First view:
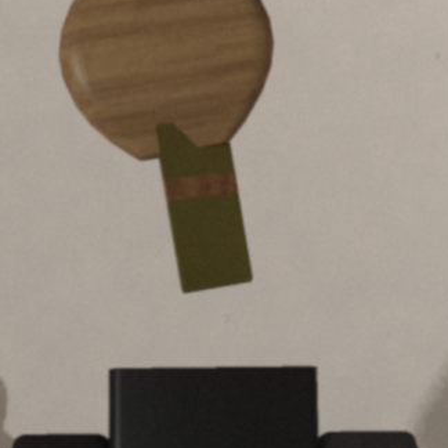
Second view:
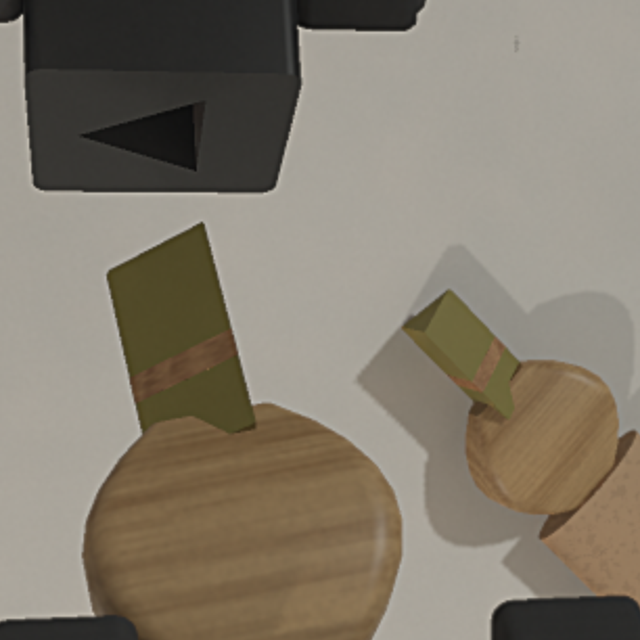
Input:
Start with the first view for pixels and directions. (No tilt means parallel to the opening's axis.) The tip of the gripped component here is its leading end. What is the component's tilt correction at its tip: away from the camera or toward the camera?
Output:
The tip needs 10.7° toward the camera.
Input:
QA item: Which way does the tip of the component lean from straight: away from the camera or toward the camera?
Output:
The tip leans 10.7° away from the camera.
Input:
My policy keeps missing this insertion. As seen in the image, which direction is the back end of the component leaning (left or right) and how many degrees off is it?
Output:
Left, 9.1 degrees
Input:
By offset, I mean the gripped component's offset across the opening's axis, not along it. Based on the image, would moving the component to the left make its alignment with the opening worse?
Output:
Yes
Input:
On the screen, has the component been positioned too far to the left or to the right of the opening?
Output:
It has been positioned too far to the left.
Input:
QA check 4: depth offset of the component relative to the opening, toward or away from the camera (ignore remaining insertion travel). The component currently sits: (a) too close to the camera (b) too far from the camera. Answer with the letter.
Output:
b
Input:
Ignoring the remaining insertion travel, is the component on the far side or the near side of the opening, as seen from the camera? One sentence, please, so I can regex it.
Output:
It is on the far side.
